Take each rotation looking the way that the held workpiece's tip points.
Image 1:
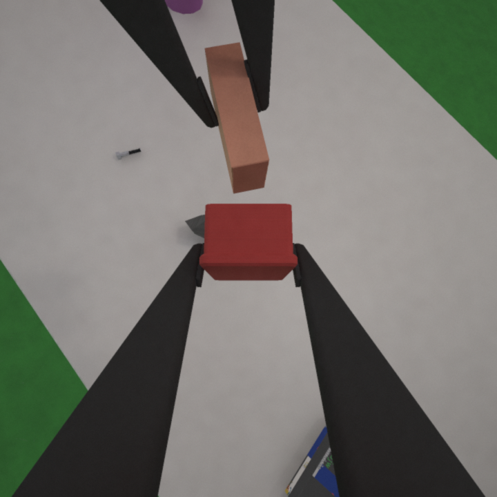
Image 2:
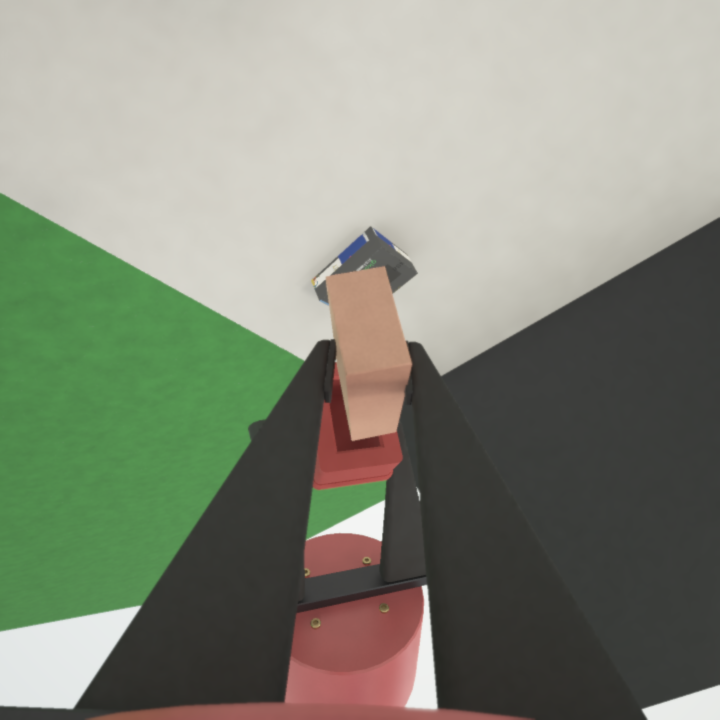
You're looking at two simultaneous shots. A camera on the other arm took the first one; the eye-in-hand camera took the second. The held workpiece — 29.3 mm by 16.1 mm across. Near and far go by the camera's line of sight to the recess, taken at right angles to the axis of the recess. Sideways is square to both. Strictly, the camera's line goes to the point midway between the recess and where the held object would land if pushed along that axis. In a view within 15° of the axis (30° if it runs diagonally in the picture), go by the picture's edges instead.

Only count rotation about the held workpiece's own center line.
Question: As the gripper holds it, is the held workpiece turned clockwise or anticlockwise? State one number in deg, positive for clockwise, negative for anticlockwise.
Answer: -13.2

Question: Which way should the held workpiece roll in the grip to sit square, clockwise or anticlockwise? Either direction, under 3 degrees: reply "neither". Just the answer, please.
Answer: Clockwise

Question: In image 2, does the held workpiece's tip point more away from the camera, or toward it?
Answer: Away
